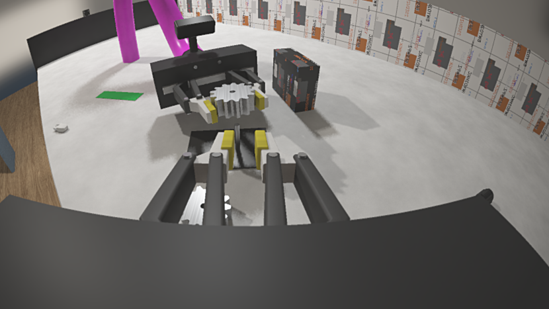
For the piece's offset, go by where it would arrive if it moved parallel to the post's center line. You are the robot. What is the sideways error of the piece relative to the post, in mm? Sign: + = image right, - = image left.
-2.2 mm
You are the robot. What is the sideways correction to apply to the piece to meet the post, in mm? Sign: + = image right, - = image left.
+2.2 mm
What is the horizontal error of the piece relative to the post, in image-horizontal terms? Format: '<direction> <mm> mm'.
left 2.2 mm
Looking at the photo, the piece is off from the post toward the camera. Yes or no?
No
